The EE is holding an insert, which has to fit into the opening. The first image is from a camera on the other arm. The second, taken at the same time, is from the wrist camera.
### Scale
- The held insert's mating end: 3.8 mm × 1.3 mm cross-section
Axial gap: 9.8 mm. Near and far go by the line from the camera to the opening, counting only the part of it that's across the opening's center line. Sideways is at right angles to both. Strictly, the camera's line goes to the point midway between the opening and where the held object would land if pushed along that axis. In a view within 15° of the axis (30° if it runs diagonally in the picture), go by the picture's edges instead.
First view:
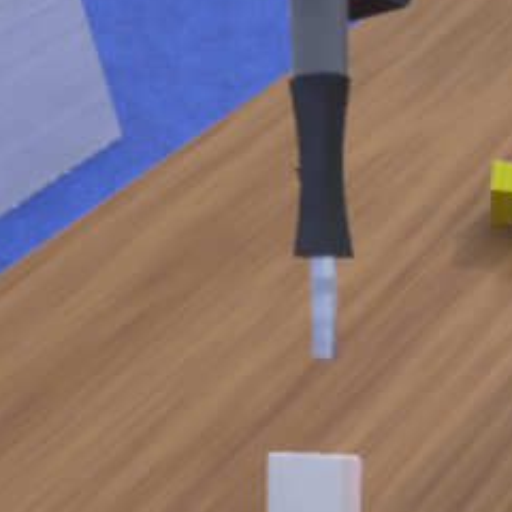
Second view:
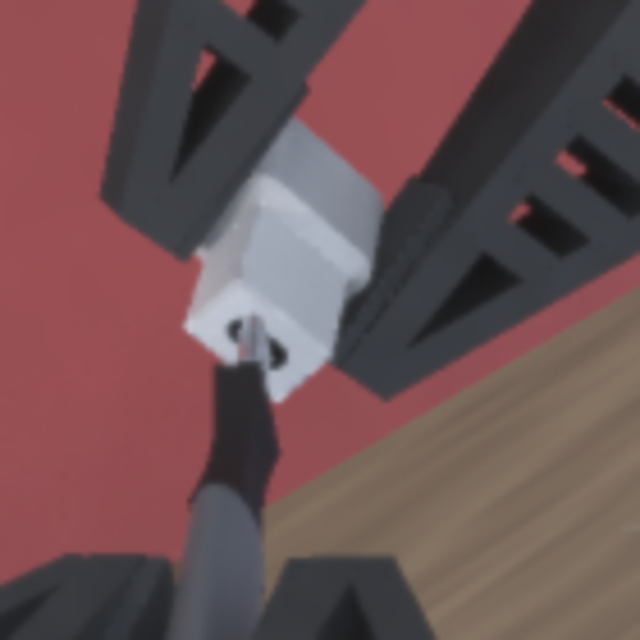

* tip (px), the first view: (325,358)
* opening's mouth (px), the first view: (315,453)
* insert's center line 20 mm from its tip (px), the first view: (320,151)
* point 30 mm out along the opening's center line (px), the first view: (318,168)
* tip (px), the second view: (256,339)
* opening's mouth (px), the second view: (257,343)
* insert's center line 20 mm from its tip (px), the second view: (235,489)
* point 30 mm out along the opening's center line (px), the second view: (189,603)
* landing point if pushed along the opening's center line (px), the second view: (276,265)
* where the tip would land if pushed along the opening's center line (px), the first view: (324,453)
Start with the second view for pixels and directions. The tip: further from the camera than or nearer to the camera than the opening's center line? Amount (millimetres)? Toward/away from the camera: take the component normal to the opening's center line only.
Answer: 6.5 mm nearer
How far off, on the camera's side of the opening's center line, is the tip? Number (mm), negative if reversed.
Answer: 6.5
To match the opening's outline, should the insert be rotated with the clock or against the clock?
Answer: against
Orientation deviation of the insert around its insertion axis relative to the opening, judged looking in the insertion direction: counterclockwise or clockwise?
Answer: clockwise
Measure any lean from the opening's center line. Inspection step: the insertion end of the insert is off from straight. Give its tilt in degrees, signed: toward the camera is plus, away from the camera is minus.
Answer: -6°
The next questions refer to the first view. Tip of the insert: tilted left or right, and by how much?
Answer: Right by 2°
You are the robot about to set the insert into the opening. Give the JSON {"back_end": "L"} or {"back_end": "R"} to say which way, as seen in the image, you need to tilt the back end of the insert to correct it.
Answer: {"back_end": "R"}
